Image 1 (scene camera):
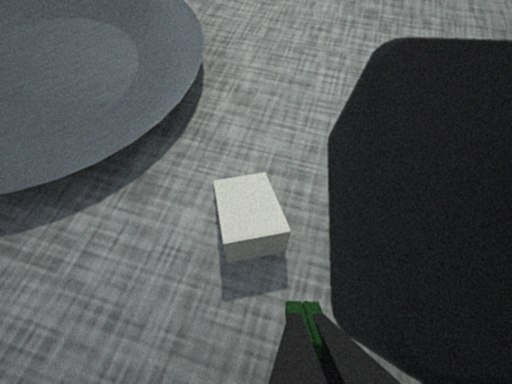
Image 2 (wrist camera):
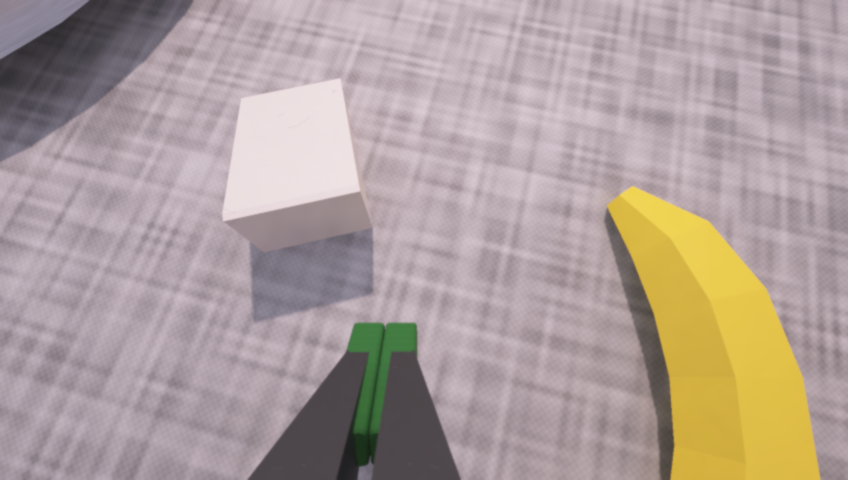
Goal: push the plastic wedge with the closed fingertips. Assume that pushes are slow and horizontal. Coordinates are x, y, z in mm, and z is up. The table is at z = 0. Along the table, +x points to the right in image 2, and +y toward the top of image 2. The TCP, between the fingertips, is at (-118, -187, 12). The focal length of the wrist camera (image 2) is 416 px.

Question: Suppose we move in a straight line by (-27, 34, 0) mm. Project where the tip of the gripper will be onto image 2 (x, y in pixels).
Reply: (292, 213)

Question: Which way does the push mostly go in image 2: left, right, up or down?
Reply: up

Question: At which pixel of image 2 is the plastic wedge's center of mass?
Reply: (300, 168)

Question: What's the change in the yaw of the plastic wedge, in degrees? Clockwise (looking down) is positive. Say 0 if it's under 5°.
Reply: 13

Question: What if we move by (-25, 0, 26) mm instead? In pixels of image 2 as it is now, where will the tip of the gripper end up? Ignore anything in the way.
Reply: (246, 324)
